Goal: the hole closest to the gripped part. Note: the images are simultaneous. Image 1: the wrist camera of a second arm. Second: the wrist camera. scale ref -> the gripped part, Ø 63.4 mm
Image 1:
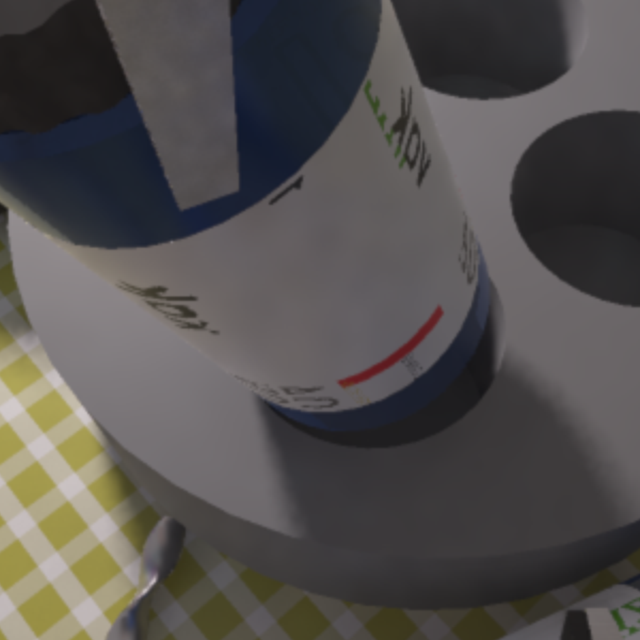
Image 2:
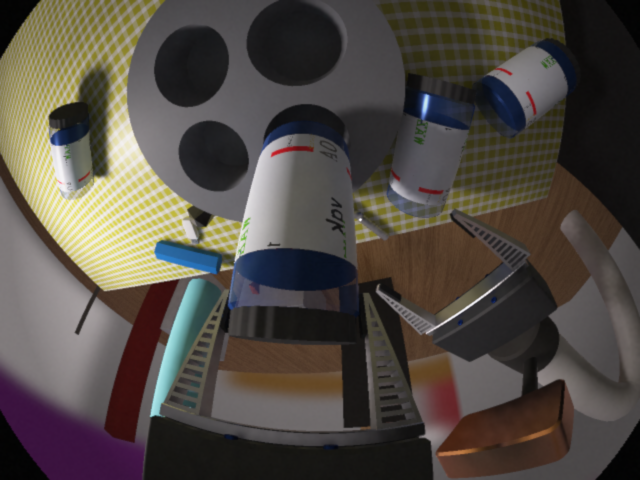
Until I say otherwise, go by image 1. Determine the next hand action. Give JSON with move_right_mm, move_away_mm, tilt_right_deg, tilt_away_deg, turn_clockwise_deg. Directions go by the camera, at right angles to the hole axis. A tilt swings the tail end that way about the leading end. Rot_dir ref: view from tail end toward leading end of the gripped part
{"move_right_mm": 2.8, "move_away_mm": 1.2, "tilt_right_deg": 17, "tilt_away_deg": 7, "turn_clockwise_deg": 0}
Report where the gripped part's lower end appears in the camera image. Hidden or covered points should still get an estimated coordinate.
[360, 306]
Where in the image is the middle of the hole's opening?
[371, 324]
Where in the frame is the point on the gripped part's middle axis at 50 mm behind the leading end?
[279, 197]
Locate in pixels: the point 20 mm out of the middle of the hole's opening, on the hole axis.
[371, 279]
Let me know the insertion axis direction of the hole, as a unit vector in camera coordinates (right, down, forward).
[-0.01, 0.45, 0.89]
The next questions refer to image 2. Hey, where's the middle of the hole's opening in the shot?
[306, 146]
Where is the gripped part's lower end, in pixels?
[305, 155]
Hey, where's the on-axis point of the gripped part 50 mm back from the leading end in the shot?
[300, 210]
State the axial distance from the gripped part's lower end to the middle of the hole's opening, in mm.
10.6 mm
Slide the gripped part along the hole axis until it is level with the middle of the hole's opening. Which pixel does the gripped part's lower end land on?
[306, 150]
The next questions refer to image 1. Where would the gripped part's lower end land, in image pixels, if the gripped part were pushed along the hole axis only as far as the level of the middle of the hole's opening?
[360, 328]
